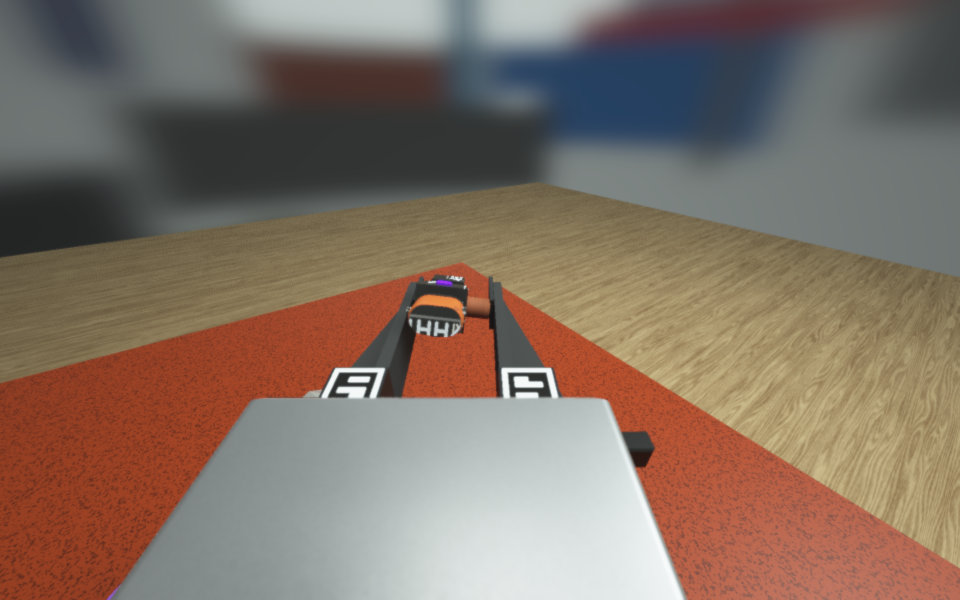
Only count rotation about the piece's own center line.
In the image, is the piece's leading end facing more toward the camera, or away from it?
Away

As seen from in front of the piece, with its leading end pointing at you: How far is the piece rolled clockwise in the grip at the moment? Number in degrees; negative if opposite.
-7
